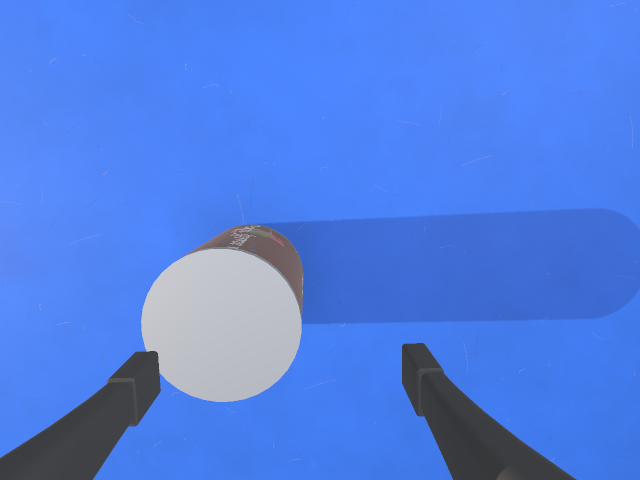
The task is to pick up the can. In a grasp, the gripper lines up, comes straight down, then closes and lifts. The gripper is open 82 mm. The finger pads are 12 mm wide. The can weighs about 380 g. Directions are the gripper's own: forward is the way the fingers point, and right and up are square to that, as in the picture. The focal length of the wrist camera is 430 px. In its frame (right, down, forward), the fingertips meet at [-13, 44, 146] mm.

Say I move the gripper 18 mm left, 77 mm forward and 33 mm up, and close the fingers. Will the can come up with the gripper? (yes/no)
no

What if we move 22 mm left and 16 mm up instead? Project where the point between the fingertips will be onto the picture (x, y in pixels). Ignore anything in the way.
[215, 325]

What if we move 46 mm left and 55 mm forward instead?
[188, 319]
